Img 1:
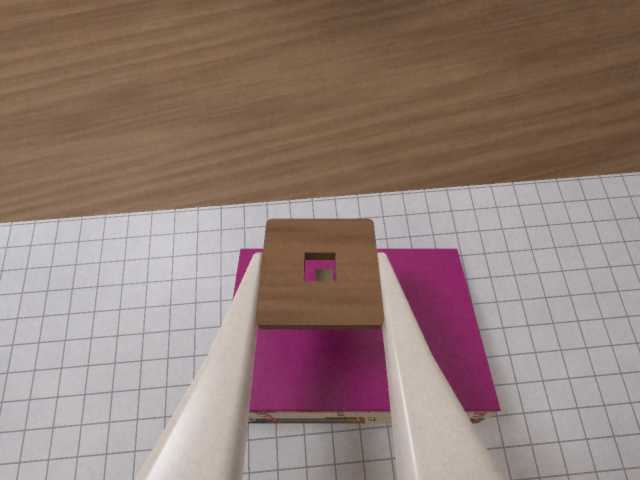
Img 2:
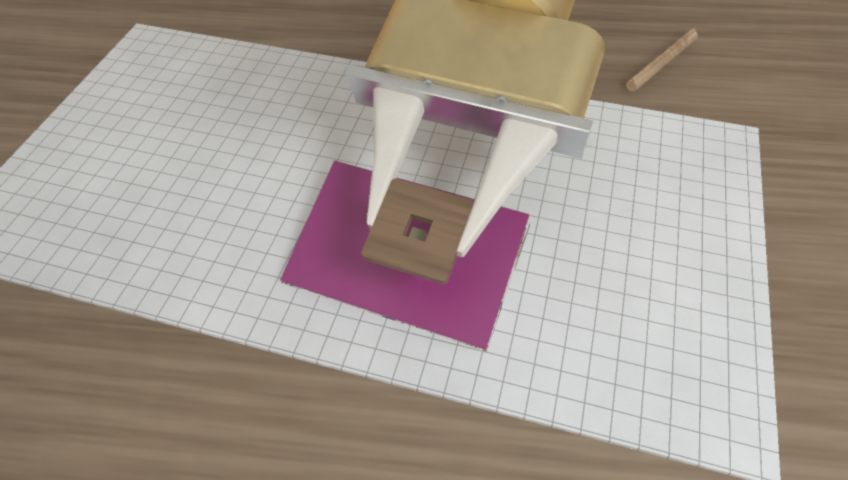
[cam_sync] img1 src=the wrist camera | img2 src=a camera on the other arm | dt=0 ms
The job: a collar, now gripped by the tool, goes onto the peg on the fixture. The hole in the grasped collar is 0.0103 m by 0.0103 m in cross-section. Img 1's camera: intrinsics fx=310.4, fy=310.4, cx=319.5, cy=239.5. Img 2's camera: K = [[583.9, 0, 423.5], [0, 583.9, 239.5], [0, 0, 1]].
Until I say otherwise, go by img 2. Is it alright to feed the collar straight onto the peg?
Yes. It's lined up and straight, so slide it straight on.
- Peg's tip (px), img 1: (324, 276)
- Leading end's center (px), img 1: (320, 273)
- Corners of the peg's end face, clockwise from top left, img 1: (315, 269), (332, 269), (333, 285), (315, 285)
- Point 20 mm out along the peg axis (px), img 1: (325, 247)
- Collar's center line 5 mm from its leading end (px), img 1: (320, 266)
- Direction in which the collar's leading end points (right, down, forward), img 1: [0.00, 0.53, 0.85]
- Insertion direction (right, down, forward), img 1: [0.00, 0.53, 0.85]
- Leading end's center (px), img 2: (419, 232)
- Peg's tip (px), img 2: (416, 234)
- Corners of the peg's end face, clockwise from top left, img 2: (412, 226), (425, 230), (420, 243), (407, 239)
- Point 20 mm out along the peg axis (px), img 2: (410, 216)
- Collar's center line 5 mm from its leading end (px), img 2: (417, 227)
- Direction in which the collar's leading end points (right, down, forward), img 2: [0.11, 0.36, 0.93]
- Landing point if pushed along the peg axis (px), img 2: (420, 235)
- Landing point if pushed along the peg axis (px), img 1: (320, 277)
